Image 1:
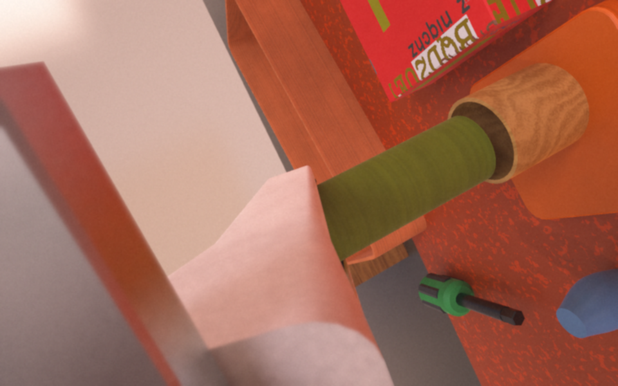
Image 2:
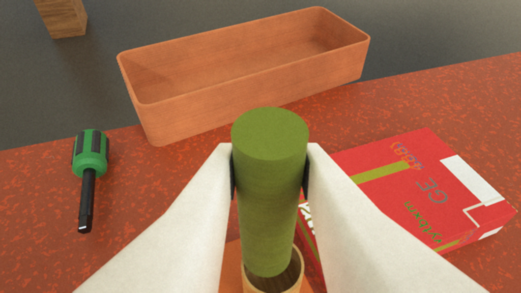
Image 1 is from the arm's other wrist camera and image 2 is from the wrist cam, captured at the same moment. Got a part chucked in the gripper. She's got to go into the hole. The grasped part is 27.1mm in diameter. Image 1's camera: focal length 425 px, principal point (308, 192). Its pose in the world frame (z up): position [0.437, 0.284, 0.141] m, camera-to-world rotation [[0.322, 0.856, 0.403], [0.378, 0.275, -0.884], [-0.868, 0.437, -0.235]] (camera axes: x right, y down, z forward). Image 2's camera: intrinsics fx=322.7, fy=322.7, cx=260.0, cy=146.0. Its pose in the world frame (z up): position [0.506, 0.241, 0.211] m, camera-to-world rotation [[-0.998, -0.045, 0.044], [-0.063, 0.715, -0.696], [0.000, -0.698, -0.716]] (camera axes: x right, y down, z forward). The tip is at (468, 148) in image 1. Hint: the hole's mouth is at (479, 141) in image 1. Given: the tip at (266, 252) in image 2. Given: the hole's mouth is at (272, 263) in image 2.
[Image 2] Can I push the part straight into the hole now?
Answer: Not yet. Shift the part 3.6 mm right and 5.6 mm to the near side. Then push it straight in.

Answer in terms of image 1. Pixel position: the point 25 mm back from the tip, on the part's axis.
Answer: (415, 177)

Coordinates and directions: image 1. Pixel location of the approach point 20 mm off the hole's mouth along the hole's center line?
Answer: (435, 164)

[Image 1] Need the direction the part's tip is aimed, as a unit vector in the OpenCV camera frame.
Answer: [0.87, -0.44, 0.24]

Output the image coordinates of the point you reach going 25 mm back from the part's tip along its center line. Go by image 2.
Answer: (267, 229)

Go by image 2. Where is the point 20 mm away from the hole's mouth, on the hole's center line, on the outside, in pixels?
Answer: (273, 246)

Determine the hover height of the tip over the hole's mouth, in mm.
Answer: 1.0

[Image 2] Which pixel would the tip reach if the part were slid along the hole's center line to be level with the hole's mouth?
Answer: (266, 253)

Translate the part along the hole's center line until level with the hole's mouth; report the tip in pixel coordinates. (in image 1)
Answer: (470, 147)

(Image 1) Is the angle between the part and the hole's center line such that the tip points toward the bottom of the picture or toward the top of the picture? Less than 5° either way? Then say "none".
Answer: none
